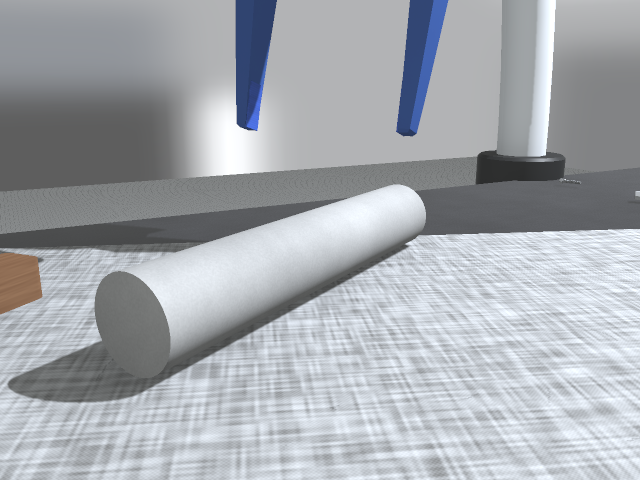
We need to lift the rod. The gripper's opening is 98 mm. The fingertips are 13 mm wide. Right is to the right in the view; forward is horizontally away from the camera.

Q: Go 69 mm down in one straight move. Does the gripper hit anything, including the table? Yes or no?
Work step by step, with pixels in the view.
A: Path of the gripper's tip: (321, 131) to (321, 242)
Height above the table: 63 mm to -5 mm
After 28 mm, a finger hits the rod at (399, 184).
Answer: Yes
